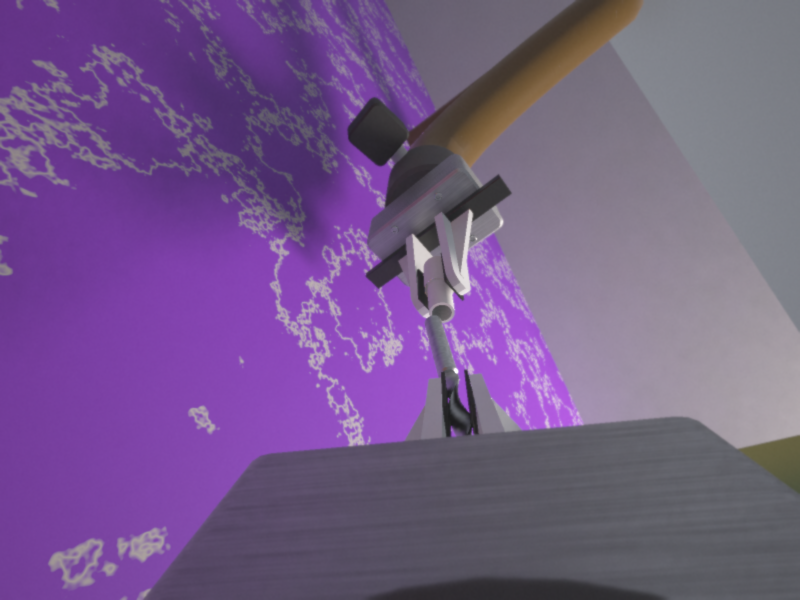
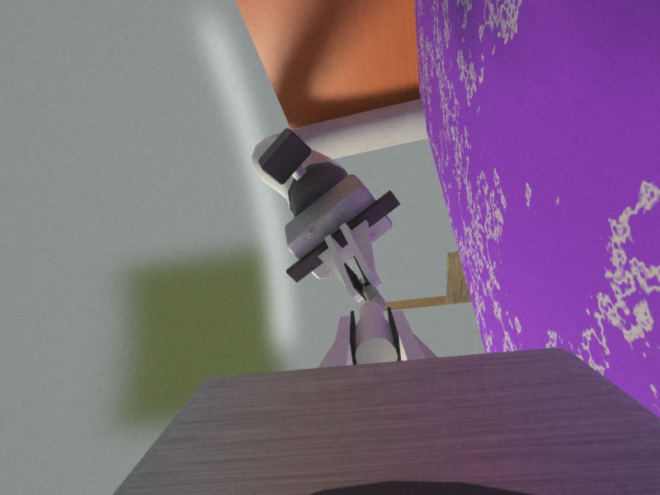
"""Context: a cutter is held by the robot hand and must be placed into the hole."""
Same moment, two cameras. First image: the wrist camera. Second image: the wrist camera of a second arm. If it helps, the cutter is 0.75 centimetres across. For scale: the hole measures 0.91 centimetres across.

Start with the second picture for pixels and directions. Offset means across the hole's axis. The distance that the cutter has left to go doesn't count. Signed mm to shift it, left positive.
4.1 mm
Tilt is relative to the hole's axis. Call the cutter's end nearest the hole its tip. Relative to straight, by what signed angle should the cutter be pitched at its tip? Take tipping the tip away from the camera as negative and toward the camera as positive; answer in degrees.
-5.0°
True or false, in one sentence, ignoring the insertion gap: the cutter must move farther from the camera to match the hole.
True, it must move farther from the camera.
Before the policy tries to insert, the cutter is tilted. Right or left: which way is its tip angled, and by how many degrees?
Right, 5.6 degrees
